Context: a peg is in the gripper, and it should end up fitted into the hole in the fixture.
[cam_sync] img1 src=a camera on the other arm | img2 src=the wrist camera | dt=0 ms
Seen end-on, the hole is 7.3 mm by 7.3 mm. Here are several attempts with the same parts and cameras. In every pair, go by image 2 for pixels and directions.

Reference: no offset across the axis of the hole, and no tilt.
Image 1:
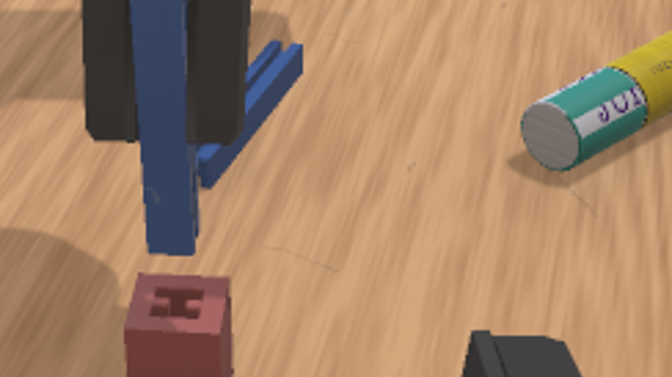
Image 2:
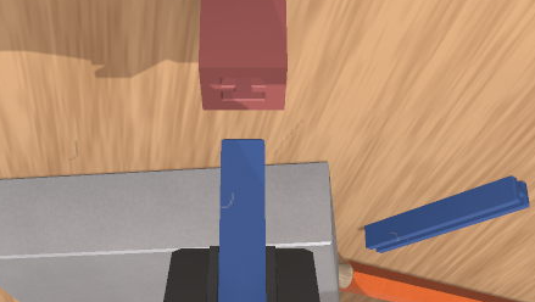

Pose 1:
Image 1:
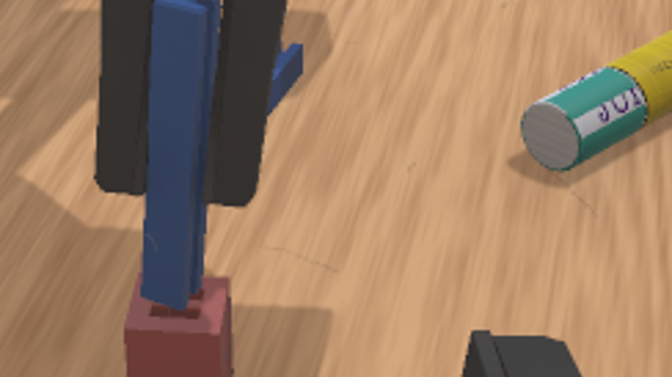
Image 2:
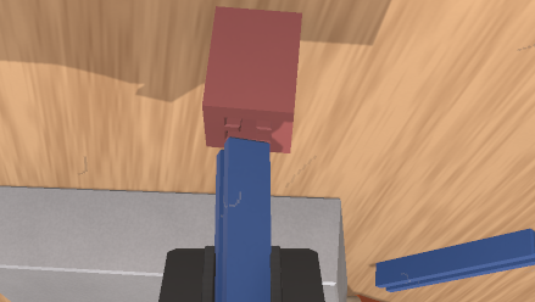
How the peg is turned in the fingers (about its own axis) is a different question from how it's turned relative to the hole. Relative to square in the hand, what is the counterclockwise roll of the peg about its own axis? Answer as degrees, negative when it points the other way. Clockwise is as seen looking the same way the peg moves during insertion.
-18

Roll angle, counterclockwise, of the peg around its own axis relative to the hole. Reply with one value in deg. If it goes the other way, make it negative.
-18

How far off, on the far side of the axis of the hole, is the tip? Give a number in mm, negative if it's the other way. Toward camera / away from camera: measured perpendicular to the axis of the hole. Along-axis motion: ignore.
1.4

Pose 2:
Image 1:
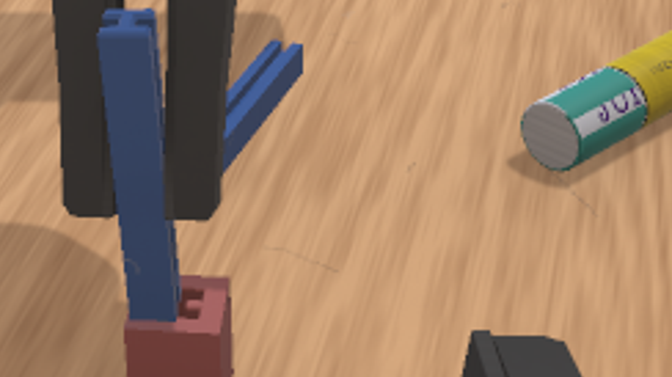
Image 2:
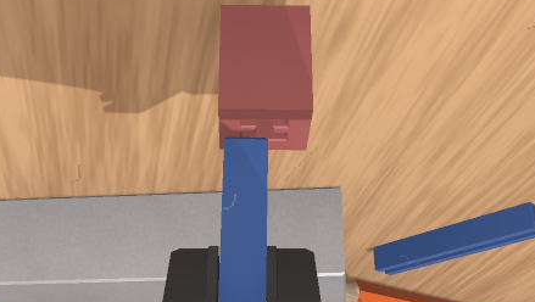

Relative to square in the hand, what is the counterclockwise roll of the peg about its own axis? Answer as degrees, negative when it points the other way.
0

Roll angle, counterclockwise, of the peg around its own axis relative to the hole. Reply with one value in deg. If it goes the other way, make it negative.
1

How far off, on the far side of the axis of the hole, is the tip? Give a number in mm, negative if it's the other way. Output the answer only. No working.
3.0

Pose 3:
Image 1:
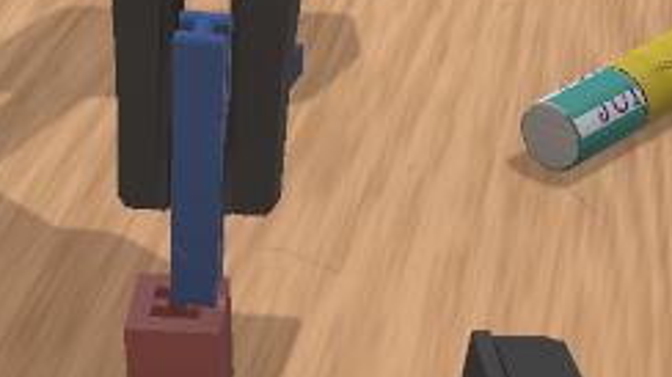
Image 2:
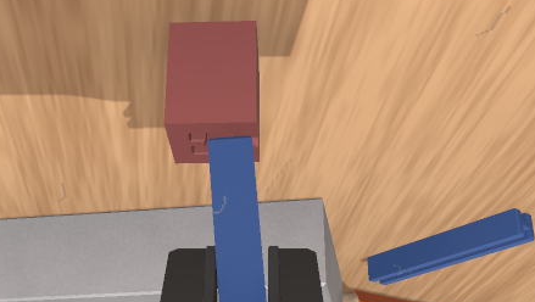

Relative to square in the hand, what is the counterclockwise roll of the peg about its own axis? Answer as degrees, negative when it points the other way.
0

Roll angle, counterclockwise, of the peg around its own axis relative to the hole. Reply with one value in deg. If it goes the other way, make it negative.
-2

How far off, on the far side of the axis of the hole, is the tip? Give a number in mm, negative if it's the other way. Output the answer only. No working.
-2.2

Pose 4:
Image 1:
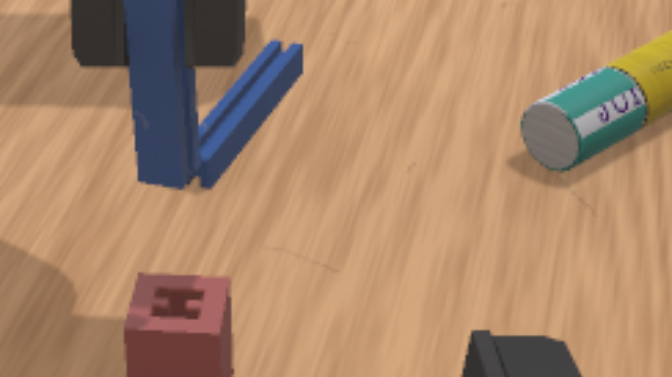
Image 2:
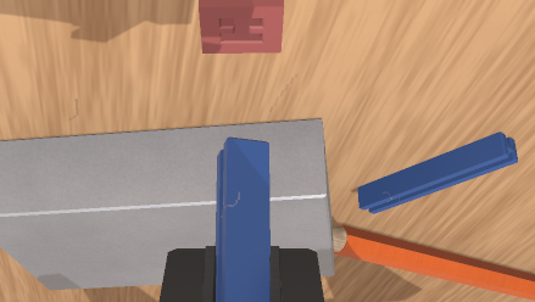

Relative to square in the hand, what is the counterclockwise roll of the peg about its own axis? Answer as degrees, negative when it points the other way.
-15

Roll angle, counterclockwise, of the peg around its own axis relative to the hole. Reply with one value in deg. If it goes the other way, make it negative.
-15

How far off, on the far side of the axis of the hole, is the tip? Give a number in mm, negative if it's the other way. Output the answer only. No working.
-0.1

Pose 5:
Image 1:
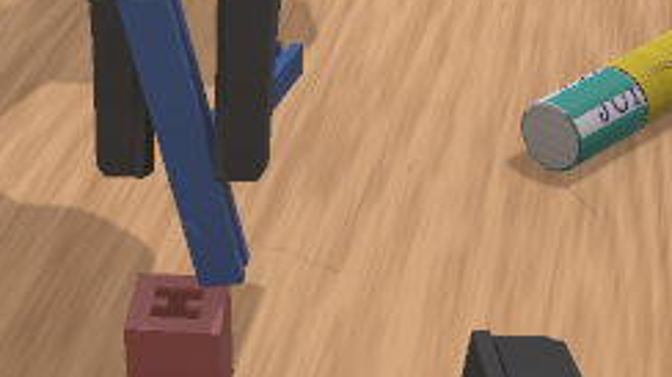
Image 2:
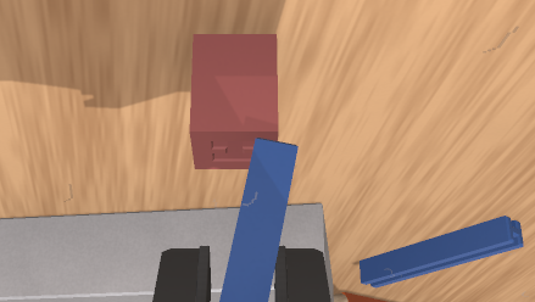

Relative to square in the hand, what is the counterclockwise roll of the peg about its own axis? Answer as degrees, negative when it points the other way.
-2

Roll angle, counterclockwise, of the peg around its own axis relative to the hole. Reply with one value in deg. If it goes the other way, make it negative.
-2

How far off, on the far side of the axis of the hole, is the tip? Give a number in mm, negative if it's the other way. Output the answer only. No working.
-5.1
